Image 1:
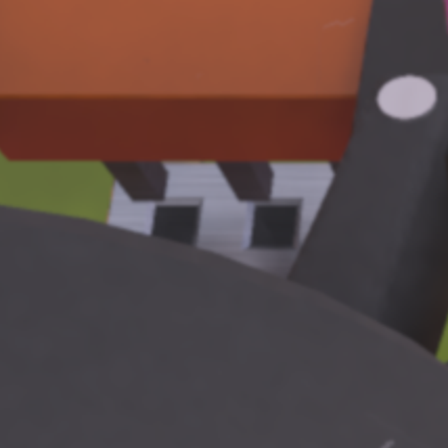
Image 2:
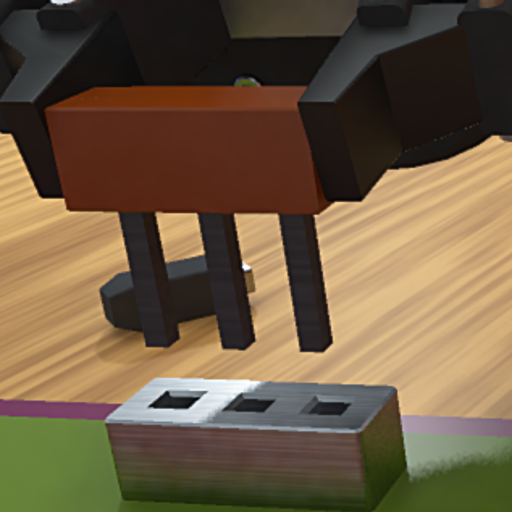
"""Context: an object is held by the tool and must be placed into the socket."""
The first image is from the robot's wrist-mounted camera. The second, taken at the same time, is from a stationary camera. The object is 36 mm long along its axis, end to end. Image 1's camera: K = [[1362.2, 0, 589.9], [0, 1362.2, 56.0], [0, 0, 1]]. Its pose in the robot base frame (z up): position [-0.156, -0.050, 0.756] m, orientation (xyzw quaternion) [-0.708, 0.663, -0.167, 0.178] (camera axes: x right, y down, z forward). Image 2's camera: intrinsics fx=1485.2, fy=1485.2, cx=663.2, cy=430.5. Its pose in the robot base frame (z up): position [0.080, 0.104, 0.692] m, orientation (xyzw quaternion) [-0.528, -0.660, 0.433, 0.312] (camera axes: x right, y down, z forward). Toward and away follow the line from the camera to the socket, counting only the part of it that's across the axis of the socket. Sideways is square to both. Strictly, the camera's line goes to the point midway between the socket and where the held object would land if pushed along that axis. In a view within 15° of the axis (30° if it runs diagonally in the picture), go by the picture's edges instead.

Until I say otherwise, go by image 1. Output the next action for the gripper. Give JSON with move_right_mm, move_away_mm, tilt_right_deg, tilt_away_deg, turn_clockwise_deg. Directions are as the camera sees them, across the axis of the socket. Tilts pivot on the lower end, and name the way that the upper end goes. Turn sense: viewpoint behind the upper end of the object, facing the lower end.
{"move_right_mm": -0.4, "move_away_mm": -0.6, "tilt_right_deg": 0, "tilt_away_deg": 0, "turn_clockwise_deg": 0}
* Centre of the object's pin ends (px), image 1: (256, 187)
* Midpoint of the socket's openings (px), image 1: (272, 223)
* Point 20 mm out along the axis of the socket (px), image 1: (234, 154)
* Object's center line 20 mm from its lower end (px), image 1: (213, 110)
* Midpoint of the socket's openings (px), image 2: (252, 402)
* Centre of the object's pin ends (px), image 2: (239, 345)
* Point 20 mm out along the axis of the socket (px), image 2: (229, 274)
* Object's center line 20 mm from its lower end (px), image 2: (215, 212)
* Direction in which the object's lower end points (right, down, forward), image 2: [0.04, 0.90, 0.43]
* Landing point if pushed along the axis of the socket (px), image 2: (249, 404)
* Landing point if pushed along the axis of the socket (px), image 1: (273, 218)
